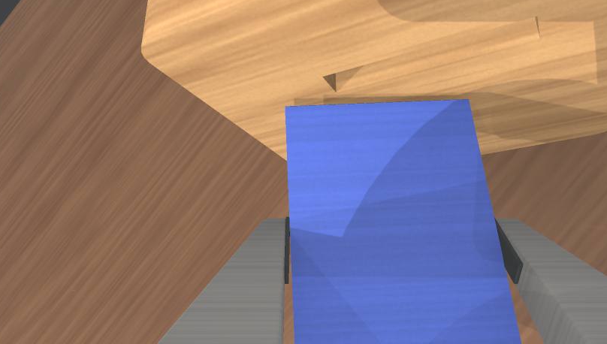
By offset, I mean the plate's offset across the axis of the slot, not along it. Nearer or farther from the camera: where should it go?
nearer
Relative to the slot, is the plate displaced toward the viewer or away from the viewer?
Away from the viewer
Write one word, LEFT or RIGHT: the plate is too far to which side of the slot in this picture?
LEFT
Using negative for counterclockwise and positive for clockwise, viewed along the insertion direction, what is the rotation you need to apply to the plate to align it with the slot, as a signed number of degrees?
-28°
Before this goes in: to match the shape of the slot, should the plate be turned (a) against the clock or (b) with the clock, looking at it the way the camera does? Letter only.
a
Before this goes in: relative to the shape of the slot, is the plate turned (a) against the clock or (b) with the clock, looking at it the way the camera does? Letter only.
b
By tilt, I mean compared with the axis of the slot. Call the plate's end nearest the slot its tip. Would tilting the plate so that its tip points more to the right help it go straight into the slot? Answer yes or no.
yes
